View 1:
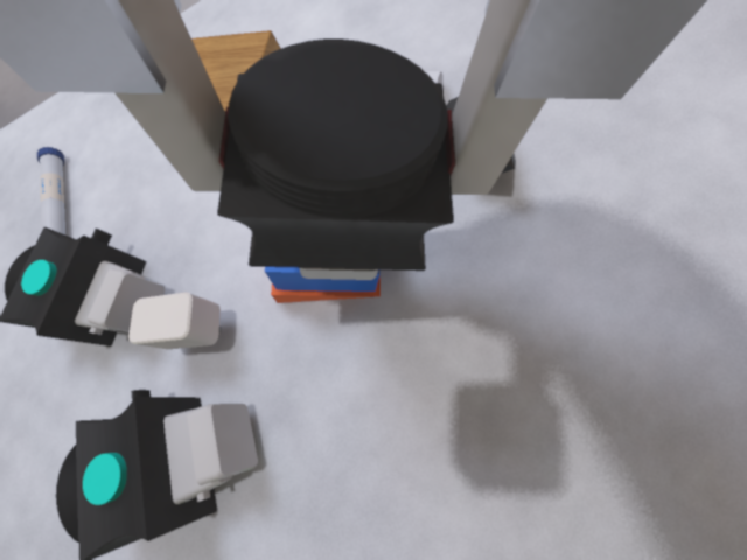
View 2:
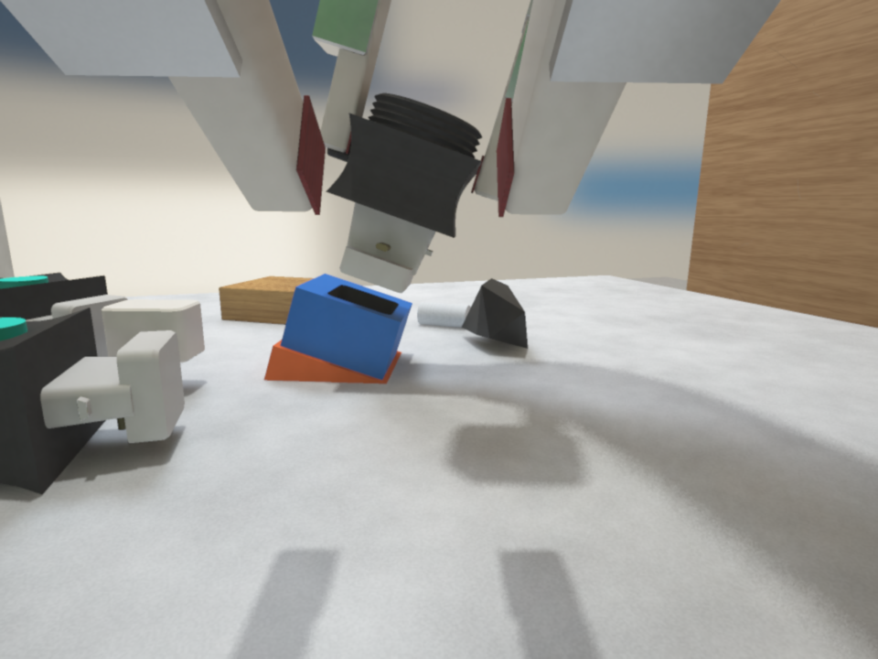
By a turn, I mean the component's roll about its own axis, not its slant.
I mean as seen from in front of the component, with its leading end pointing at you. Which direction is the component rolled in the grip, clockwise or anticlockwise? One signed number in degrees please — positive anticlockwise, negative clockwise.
0
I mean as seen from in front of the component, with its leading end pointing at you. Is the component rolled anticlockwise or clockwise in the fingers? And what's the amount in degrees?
0°
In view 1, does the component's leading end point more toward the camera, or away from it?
away
